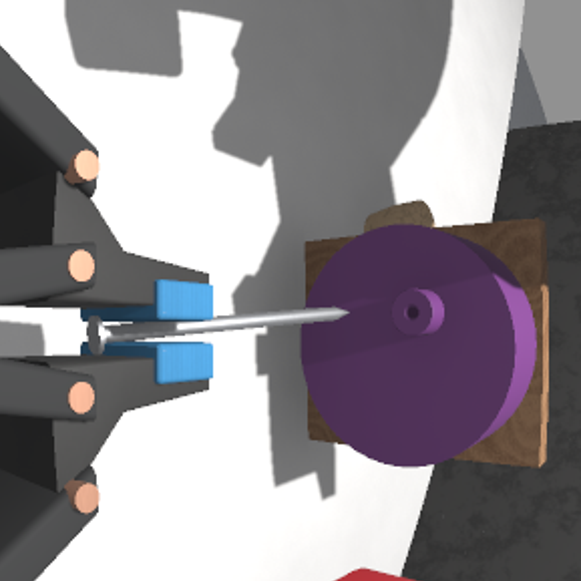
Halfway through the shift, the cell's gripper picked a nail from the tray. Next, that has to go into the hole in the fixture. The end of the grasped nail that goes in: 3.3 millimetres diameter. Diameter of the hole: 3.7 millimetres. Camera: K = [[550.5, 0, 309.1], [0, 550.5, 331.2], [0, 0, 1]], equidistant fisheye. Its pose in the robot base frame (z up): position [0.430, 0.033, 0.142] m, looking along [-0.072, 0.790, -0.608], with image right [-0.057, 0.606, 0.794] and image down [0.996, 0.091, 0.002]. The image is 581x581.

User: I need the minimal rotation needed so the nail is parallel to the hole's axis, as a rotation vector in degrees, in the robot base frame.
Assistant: [-10, -1, -3]
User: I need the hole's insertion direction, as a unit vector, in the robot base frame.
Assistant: [-0.12, 0.99, 0.00]
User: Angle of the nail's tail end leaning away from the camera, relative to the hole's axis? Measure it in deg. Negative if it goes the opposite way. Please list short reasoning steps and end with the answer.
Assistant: If it were straight, the nail would be seen about 33° from end-on
It's seen about 44° from end-on
Its tail end leans 44 - 33 = 11° away from the camera, so its tip points toward the camera
Answer: 11
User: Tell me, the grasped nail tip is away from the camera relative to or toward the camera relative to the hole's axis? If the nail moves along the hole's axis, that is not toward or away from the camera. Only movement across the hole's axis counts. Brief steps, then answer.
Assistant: Tip at (348, 312), hole at (411, 312)
Gap along the axis ≈ 29.1 mm
Pushed straight in, it lands at (400, 312)
Its miss has a component of 10.9 px away from the camera
Scale that way ≈ 2.93 px/mm
Offset = 10.9 / 2.93 = 3.7 mm
Answer: Away
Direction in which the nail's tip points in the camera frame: [0.74, -0.08, 0.67]
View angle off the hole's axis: 27°
